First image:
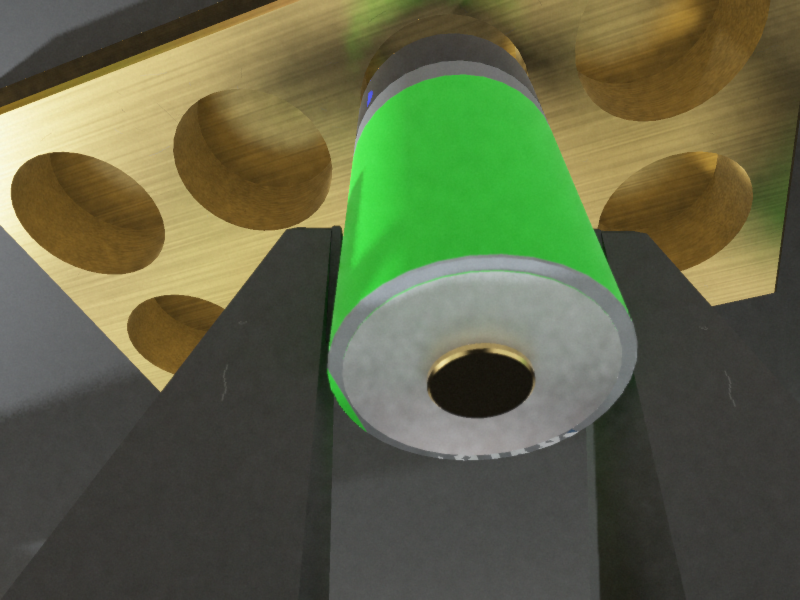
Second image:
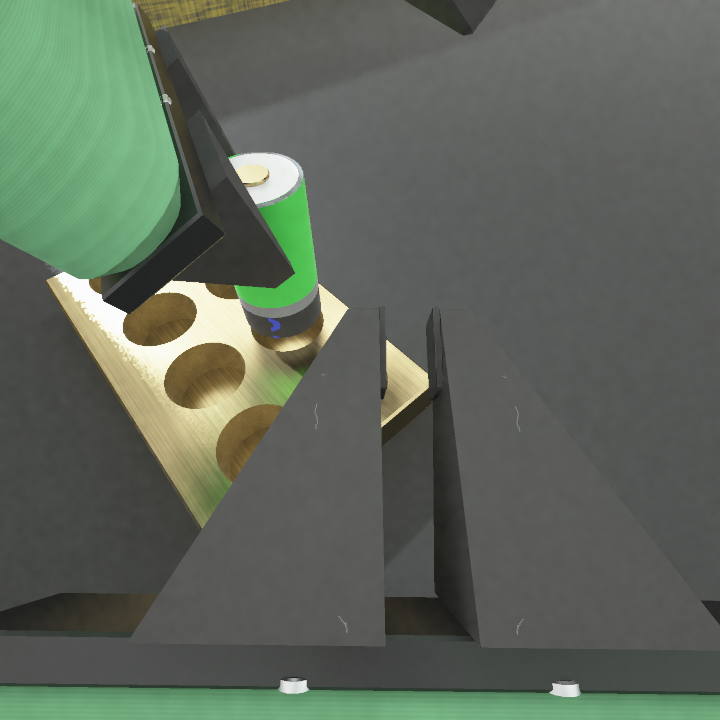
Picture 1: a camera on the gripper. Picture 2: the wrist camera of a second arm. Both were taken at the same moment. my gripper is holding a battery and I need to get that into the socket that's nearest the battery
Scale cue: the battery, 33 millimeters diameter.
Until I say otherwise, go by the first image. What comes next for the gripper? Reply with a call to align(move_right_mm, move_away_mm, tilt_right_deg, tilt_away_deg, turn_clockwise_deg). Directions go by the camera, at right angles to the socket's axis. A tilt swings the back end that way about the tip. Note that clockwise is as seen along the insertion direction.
align(0.0, -0.2, 0, 0, 0)

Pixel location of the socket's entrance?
[444, 105]

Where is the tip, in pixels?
[447, 125]

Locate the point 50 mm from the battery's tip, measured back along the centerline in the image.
[470, 308]

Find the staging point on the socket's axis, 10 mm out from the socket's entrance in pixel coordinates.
[447, 128]

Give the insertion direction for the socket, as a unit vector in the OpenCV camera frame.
[0.01, -0.67, 0.74]

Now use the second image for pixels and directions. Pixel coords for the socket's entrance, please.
[287, 322]

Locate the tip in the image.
[283, 309]

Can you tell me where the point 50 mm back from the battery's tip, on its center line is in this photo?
[259, 208]

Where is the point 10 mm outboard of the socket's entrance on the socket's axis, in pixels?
[283, 307]

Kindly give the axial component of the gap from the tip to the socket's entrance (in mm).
9 mm

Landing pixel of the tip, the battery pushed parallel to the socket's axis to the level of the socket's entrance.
[286, 322]

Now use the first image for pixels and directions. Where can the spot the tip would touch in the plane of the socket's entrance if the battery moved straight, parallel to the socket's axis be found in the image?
[444, 106]
